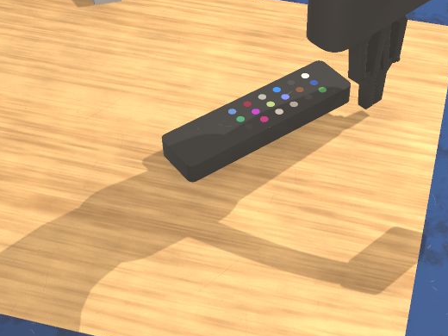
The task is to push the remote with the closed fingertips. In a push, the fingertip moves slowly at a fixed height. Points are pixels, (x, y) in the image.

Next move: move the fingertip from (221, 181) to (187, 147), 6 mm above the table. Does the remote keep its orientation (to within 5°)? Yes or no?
No
